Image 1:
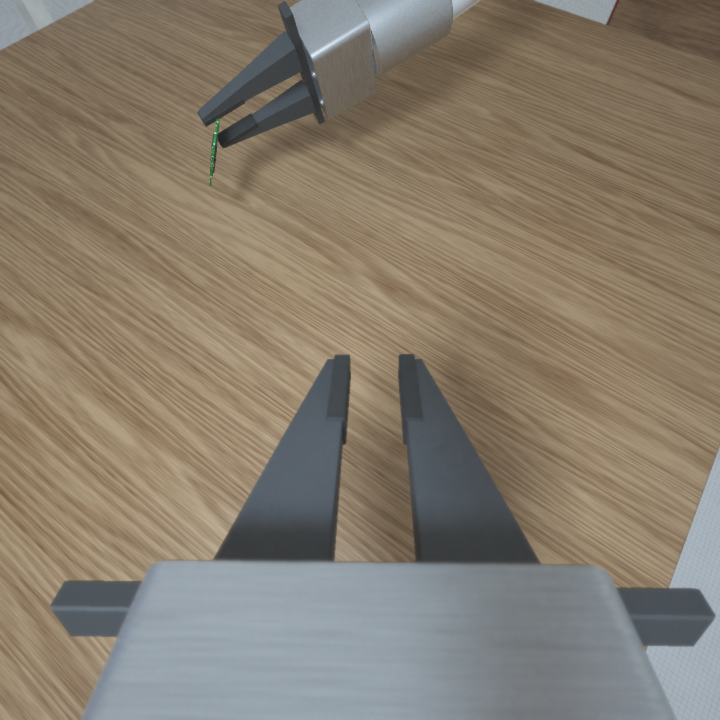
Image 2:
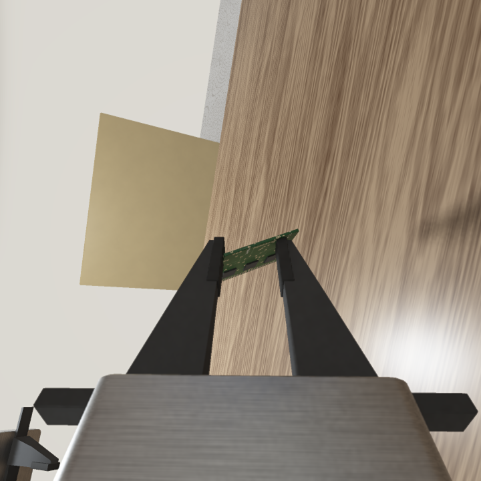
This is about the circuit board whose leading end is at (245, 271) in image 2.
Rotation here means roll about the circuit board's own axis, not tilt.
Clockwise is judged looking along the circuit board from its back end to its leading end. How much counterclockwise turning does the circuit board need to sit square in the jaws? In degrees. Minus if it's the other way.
-25
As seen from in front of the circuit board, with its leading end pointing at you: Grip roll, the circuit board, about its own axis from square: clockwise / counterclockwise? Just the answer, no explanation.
Clockwise
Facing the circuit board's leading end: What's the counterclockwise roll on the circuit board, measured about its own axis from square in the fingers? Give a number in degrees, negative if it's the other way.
-25
